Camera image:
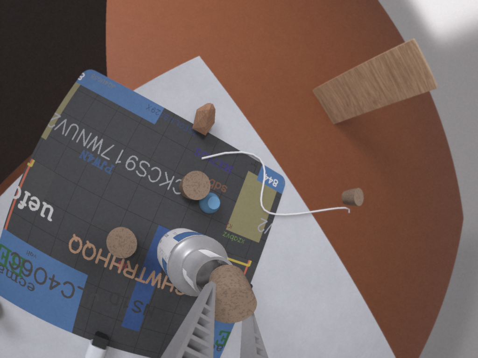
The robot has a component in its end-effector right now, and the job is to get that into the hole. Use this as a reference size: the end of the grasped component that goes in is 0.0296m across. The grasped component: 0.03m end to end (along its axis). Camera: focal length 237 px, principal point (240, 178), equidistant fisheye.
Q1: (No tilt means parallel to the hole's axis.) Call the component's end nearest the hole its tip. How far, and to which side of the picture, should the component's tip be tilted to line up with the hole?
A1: 17° to the left

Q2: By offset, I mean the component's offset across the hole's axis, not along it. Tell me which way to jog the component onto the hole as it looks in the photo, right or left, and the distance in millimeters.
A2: Left, 6 millimeters

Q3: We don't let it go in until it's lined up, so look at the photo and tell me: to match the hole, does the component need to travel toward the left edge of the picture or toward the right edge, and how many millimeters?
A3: Toward the left edge, 6 mm

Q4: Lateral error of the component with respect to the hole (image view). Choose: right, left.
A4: Right

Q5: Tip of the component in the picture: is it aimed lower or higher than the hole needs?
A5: higher

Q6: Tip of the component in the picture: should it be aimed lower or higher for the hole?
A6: lower

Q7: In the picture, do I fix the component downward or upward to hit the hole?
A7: Fix it downward in the picture.

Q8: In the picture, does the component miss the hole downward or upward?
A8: It misses upward in the picture.
